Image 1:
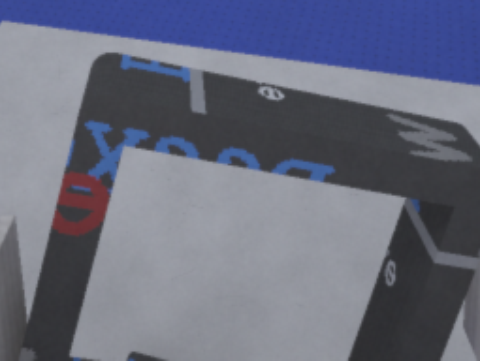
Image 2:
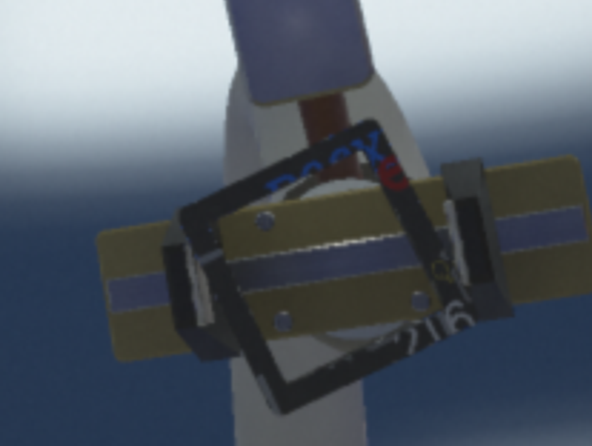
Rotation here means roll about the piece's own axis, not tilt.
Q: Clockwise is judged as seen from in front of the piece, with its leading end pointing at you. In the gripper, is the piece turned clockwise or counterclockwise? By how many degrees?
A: 17 degrees counterclockwise
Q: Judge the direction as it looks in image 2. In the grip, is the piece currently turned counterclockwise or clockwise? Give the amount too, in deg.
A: 17 degrees counterclockwise
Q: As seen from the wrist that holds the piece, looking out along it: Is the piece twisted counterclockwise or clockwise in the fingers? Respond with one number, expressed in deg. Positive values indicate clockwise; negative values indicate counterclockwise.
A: 17
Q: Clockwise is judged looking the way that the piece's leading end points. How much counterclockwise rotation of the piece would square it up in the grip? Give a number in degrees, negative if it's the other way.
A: 17
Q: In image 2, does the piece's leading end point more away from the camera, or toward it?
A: Toward
